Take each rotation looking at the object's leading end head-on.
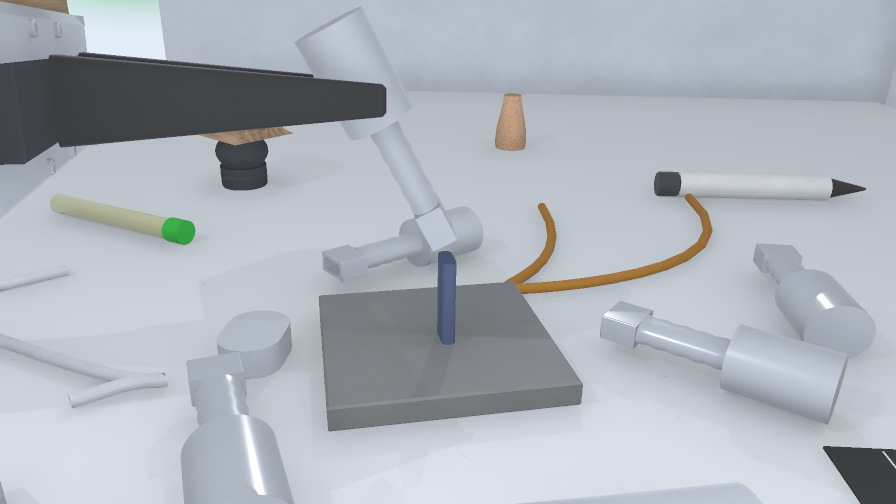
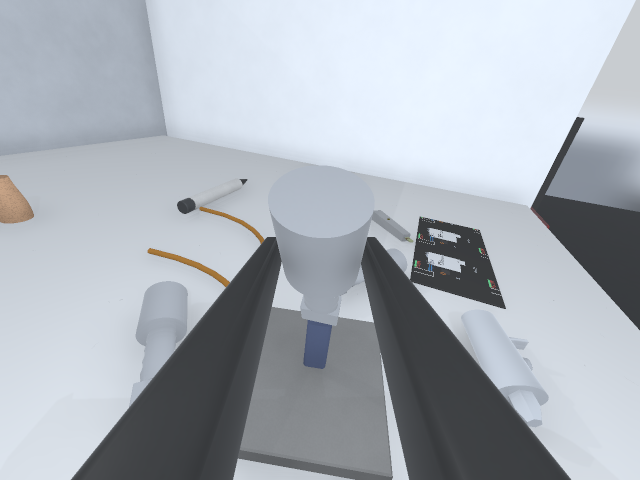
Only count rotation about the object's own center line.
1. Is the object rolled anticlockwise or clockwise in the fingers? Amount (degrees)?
anticlockwise, 13°
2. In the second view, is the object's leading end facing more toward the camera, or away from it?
away
